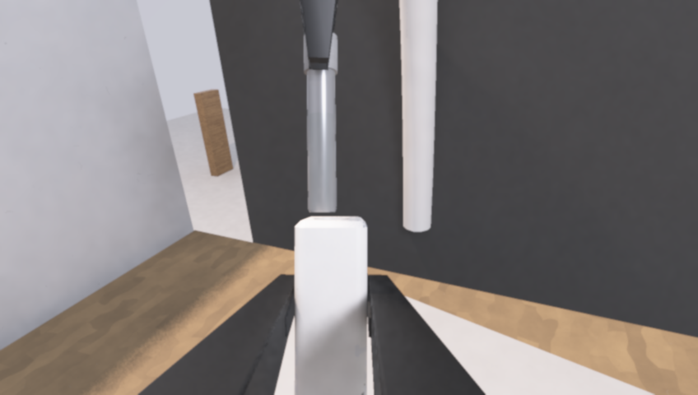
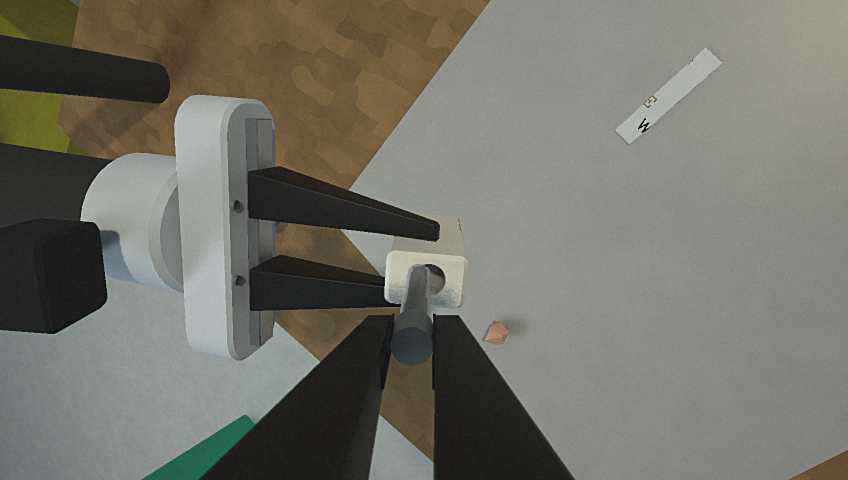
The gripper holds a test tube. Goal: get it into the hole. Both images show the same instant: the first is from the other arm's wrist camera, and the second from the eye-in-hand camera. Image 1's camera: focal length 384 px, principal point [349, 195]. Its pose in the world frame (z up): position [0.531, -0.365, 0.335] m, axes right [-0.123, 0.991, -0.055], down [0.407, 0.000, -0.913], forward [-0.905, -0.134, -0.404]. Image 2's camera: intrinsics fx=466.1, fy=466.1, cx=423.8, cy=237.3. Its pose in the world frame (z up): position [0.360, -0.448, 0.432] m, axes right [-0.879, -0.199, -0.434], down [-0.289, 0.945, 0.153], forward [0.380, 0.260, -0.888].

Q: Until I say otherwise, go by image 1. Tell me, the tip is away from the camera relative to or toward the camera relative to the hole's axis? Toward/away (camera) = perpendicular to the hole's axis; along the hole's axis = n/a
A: toward
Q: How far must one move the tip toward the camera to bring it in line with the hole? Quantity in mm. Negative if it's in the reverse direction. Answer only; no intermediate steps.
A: -4
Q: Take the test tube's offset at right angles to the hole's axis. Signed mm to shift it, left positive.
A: -3 mm
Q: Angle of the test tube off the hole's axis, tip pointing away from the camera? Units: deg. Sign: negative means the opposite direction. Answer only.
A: 0
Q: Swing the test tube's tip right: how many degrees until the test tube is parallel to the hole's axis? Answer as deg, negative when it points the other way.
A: -1
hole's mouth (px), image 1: [331, 218]
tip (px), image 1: [322, 211]
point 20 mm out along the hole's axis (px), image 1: [331, 158]
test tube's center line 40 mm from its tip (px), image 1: [321, 88]
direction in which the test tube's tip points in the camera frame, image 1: [0.01, 1.00, -0.02]
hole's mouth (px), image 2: [428, 279]
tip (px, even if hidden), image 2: [418, 274]
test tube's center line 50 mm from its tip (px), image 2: [412, 335]
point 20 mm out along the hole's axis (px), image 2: [427, 300]
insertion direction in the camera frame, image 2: [0.03, -0.26, 0.97]
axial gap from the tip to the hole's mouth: 2 mm
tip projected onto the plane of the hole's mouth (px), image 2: [419, 272]
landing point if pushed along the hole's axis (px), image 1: [322, 219]
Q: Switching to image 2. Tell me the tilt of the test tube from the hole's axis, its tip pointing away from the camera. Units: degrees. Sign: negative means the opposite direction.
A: 1
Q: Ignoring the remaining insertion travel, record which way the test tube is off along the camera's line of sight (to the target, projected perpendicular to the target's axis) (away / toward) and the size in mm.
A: Toward, 3 mm
